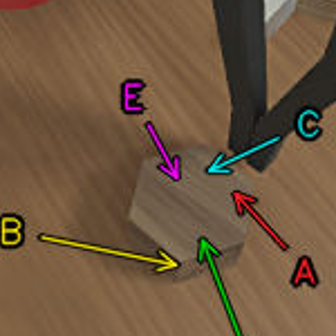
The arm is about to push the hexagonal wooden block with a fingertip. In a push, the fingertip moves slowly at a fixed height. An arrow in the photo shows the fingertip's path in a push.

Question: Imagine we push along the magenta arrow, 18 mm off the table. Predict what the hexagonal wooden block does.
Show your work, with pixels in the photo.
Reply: The push goes from [148, 124] to [176, 178].
In the photo, it goes mostly down.
The center of mass is at [190, 213]. Projected to the push's height, it's at [191, 208].
The push's line passes through the center of mass.
Pushing down, through the center of mass, slides it with almost no turn.
Answer: It slides along with almost no turn.
